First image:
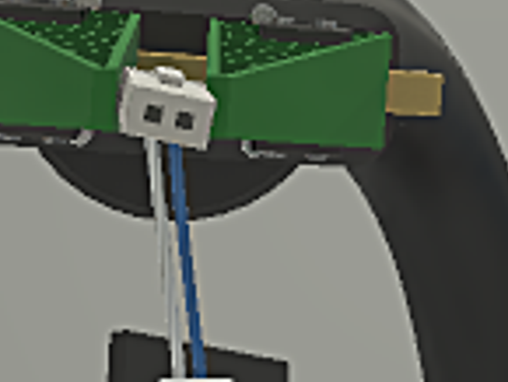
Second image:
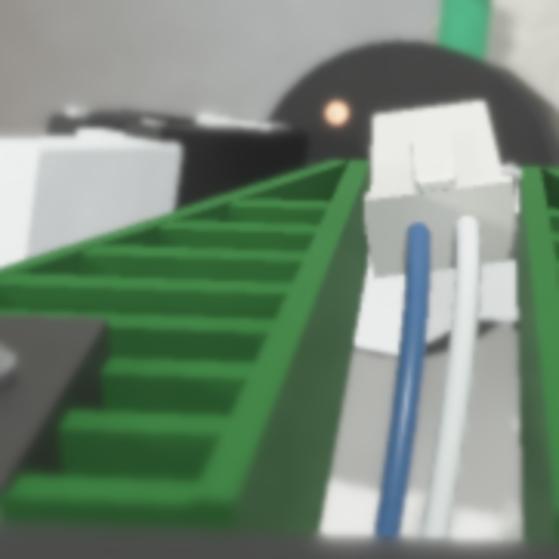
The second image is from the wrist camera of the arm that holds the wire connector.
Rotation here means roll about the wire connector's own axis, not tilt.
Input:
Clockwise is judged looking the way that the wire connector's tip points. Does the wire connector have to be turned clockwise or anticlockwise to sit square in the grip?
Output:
Clockwise

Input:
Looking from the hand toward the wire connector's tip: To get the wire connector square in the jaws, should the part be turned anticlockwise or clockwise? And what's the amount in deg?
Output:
Clockwise, 8.6°

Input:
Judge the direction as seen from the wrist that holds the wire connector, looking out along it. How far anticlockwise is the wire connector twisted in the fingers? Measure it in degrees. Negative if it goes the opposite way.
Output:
8.6

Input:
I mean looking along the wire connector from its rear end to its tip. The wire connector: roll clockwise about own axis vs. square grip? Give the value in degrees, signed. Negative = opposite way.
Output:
-8.6
